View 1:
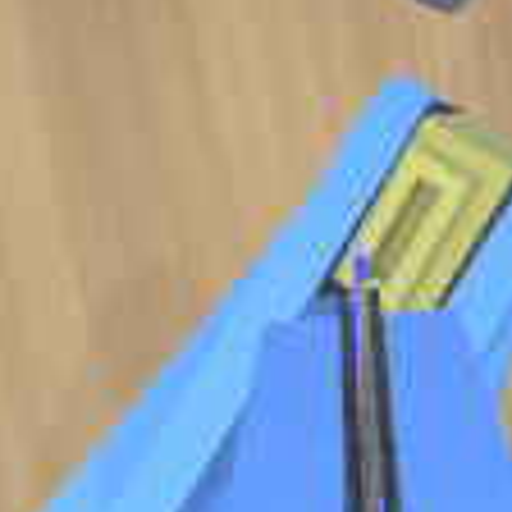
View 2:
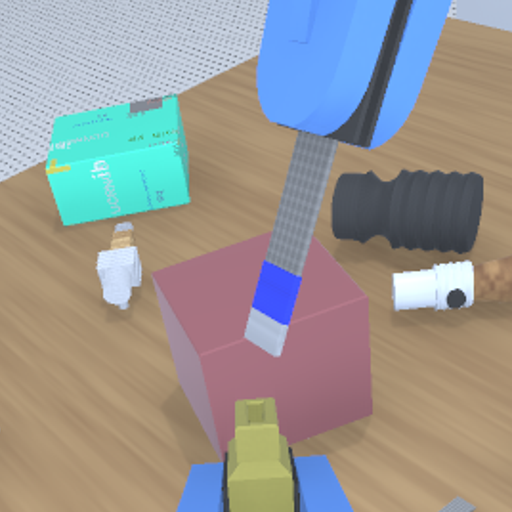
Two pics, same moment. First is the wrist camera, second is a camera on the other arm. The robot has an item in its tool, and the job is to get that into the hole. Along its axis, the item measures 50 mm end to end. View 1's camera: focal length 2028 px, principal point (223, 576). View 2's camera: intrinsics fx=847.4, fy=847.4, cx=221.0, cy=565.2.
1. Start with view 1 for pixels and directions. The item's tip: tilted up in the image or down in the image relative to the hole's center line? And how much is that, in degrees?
up, 14°

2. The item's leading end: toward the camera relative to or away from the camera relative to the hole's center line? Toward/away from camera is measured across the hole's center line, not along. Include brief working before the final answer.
View 1: tip at (359, 292), hole at (400, 232)
View 2: tip at (261, 346), hole at (255, 411)
Let g be the gap along the axis, d the offset away from view 1's camera, and s the offset downward in view 1
s ≈ 3.4 mm
In view 1 it looks 4.3 mm out along the axis: 0.26 g + 0.96 d - 0.04 s = 4.3
In view 2 it looks 8.2 mm out along the axis: 0.95 g - 0.23 d - 0.19 s = 8.2
Solving: g = 9.8 mm, d = 2.0 mm
So: away

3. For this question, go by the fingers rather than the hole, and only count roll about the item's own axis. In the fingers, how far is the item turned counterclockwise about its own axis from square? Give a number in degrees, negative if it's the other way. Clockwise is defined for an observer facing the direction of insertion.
-4

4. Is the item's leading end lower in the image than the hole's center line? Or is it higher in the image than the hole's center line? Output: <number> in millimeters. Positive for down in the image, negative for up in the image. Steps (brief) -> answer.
Tip at (359, 292), hole at (400, 232)
Gap along the axis ≈ 9.8 mm
Pushed straight in, it lands at (391, 279)
Its miss has a component of 42.1 px down in the image
Scale that way ≈ 12.43 px/mm
Offset = 42.1 / 12.43 = 3.4 mm
So: 3.4

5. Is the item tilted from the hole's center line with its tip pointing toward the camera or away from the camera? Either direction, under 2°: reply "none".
away

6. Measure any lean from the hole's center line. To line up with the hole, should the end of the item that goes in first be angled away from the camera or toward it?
toward

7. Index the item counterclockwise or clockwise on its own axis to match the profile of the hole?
clockwise

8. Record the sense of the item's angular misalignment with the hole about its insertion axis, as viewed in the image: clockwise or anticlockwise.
anticlockwise
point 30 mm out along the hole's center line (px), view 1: (288, 266)
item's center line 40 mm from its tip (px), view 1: (370, 468)
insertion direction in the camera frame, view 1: [0.33, -0.23, 0.91]
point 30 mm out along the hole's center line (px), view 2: (239, 175)
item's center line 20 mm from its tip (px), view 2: (305, 183)
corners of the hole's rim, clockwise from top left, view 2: (247, 402), (262, 401), (263, 420), (248, 422)
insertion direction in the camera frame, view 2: [0.08, 0.88, 0.47]
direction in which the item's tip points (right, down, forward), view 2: [-0.24, 0.86, 0.45]
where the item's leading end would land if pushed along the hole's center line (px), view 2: (265, 419)

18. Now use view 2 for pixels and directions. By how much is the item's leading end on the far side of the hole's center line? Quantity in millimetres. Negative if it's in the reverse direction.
-3.7

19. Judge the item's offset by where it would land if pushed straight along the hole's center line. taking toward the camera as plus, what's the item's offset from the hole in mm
+3.7 mm
